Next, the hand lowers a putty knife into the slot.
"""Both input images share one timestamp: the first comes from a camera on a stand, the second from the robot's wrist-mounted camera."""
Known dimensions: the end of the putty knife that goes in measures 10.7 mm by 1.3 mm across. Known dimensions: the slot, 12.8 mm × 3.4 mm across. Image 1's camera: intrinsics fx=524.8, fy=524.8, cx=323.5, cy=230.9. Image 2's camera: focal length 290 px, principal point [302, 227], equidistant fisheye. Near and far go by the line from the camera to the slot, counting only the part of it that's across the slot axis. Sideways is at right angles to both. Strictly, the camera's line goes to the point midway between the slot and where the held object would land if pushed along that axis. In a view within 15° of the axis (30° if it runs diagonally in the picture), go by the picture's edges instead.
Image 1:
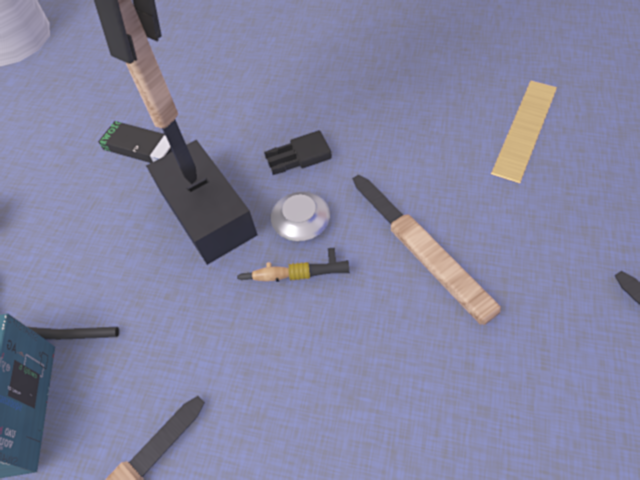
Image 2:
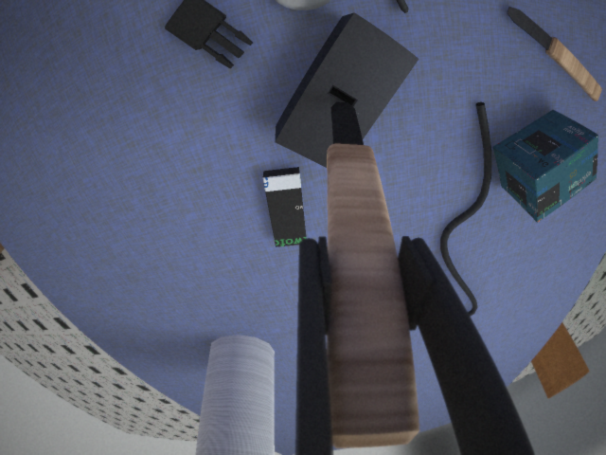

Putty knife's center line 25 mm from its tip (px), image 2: [345, 125]
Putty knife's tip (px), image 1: [194, 181]
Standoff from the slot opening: 1 mm
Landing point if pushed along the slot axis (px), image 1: [194, 183]
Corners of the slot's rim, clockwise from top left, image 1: [187, 188], [205, 178], [207, 181], [190, 191]
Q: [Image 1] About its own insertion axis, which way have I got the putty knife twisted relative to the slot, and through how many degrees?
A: Counterclockwise, through 30.0 degrees.
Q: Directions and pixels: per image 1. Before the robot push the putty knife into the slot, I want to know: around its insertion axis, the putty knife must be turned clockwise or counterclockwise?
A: Clockwise
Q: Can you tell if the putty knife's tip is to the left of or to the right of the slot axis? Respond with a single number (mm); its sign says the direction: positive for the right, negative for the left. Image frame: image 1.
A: -1
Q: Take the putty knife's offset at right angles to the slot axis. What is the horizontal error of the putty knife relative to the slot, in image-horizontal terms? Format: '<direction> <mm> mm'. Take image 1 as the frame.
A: left 1 mm
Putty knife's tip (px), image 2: [341, 102]
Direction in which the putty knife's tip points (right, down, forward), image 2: [0.06, -0.72, 0.69]
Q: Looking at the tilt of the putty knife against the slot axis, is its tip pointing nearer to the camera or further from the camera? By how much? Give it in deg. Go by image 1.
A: 11.0° nearer
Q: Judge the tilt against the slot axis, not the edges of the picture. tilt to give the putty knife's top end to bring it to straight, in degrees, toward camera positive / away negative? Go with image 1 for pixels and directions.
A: +11.0°
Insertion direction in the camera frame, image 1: [0.07, 0.54, 0.84]
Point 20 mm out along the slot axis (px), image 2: [352, 106]
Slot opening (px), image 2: [342, 96]
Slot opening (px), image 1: [197, 185]
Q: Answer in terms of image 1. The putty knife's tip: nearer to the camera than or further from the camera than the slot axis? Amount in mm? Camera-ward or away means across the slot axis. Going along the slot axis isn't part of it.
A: 3 mm further
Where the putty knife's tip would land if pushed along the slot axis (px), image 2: [341, 102]
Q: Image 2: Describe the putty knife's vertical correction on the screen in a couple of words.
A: Move it up
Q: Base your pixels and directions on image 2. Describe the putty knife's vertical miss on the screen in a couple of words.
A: Too far down
